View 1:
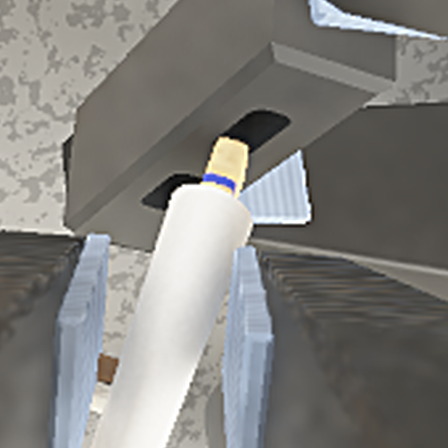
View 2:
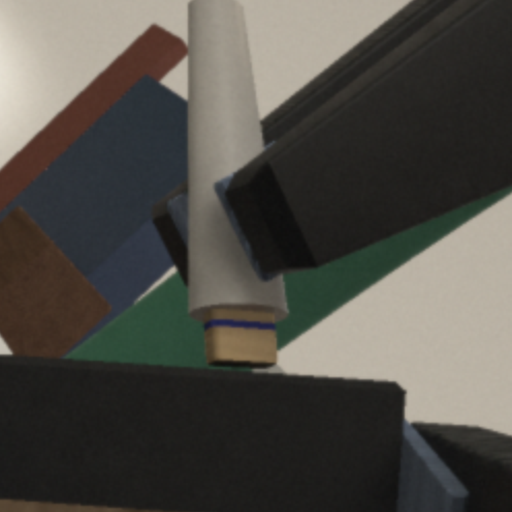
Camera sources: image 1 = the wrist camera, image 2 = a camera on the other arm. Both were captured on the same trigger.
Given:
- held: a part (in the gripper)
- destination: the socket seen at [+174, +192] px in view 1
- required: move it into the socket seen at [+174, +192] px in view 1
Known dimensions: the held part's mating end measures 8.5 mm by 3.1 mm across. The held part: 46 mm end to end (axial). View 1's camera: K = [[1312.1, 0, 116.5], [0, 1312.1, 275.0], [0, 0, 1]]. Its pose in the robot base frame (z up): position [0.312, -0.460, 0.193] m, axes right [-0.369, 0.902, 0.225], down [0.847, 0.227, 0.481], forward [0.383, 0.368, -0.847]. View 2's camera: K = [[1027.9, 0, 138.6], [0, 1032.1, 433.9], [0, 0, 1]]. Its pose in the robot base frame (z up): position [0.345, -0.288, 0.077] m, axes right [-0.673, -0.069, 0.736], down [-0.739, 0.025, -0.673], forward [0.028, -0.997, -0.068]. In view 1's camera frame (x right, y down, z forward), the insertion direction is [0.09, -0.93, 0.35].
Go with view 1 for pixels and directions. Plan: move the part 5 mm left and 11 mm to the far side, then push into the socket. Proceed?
No. Tilt the part's back end 15 degrees right, pivoting on its tip. Turn it 25 degrees clockwise, as seen from its back end. Then make that move, and push it straight in.

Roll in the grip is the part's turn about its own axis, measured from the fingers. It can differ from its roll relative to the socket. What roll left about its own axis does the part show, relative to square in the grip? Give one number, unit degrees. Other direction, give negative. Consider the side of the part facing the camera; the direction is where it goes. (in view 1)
1
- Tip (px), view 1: (231, 158)
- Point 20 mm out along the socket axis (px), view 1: (158, 377)
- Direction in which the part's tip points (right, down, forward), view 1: [0.34, -0.89, 0.30]
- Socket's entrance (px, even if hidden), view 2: (136, 365)
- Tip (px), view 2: (242, 364)
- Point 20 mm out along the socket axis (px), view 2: (148, 191)
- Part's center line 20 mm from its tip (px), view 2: (230, 201)
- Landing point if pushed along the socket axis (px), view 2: (241, 372)
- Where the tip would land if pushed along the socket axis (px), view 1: (232, 149)
